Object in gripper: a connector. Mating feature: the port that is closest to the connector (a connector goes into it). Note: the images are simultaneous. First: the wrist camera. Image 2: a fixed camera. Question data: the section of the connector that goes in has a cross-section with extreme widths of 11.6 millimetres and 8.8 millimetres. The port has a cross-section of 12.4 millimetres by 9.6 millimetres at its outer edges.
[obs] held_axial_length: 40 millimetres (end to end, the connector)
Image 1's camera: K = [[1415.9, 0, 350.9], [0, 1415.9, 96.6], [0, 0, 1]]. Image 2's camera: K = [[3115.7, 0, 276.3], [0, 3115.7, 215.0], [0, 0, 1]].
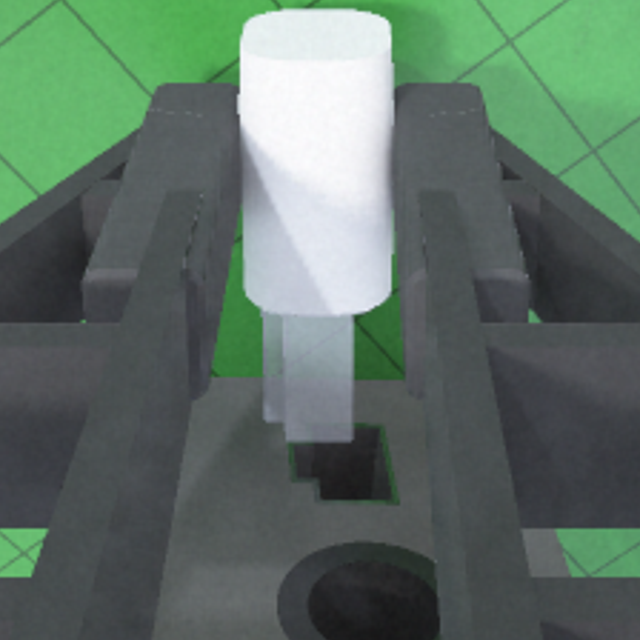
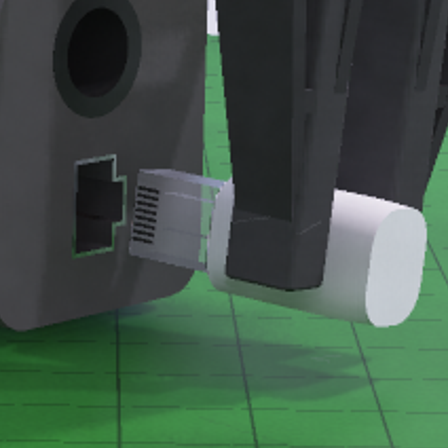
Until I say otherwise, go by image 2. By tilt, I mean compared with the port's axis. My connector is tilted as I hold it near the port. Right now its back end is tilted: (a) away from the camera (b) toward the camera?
a
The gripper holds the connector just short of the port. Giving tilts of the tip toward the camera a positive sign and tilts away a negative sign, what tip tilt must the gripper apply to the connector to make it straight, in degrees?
-5.5°
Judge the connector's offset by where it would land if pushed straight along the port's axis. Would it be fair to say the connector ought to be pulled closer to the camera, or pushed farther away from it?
pulled
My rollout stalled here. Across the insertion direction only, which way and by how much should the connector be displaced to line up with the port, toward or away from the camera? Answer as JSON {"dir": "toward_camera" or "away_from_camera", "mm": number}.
{"dir": "toward_camera", "mm": 3.7}
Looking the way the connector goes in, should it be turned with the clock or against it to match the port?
Against it
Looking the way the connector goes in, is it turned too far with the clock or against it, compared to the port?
With it
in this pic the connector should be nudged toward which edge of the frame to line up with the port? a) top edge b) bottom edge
b
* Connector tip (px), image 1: (319, 410)
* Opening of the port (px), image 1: (351, 462)
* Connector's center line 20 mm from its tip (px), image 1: (318, 233)
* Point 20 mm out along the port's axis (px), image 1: (369, 295)
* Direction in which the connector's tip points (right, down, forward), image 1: [0.00, 0.94, 0.35]
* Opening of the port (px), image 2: (94, 206)
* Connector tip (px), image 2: (146, 211)
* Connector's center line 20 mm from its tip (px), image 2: (267, 238)
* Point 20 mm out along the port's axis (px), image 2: (205, 228)
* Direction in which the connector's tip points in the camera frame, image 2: [-0.83, -0.18, 0.53]
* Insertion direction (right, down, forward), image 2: [-0.78, -0.15, 0.61]
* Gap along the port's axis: 6.3 mm
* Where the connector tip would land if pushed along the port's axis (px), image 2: (112, 204)
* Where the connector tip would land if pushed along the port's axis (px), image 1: (314, 460)
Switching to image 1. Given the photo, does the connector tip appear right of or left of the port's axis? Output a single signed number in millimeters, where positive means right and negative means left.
-3.8
